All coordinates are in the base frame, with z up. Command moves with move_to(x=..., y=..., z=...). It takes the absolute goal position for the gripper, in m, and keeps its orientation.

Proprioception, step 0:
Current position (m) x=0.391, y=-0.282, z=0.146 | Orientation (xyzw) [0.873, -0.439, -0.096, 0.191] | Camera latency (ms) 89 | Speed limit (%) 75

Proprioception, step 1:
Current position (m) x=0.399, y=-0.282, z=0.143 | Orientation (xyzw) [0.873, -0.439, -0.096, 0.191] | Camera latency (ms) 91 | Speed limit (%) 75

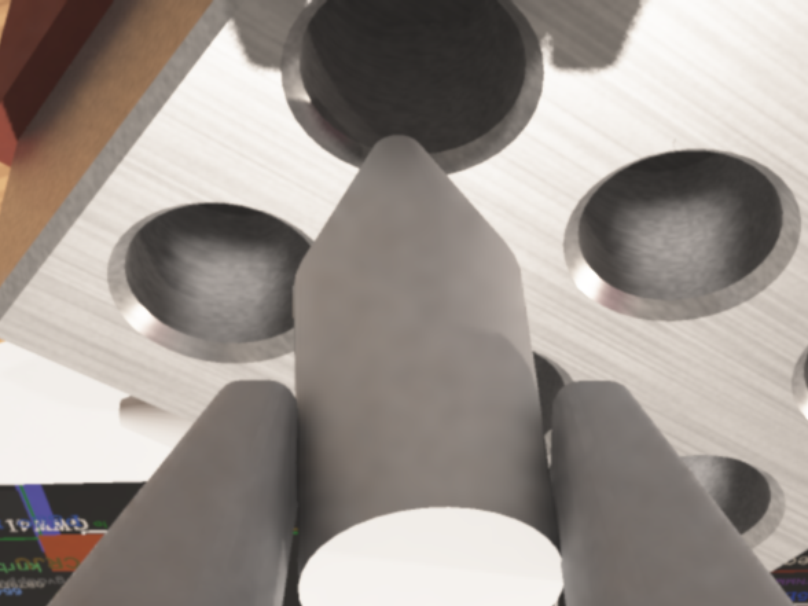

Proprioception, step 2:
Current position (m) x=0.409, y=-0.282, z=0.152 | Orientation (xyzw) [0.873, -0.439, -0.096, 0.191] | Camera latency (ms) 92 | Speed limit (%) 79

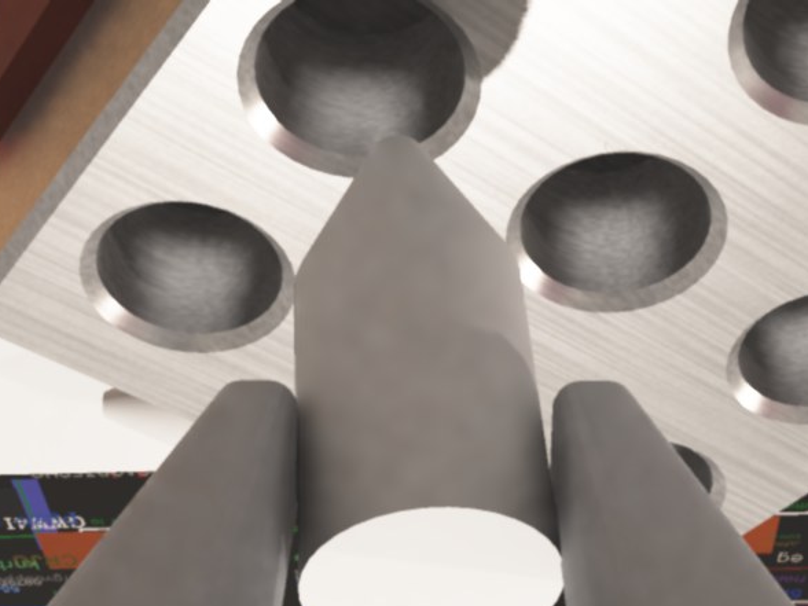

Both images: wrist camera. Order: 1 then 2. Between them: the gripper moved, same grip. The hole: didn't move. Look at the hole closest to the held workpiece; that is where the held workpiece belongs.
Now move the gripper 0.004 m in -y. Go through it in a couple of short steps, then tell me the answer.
Now at x=0.409, y=-0.282, z=0.152
Move by x=0.000, y=-0.004, z=0.000
x: 0.409 + 0.000 = 0.409
y: -0.282 - 0.004 = -0.286
z: 0.152 + 0.000 = 0.152
So: move_to(x=0.409, y=-0.286, z=0.152)
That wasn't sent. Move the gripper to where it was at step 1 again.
move_to(x=0.399, y=-0.282, z=0.143)
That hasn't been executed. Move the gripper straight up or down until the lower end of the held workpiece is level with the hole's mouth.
move_to(x=0.409, y=-0.282, z=0.141)
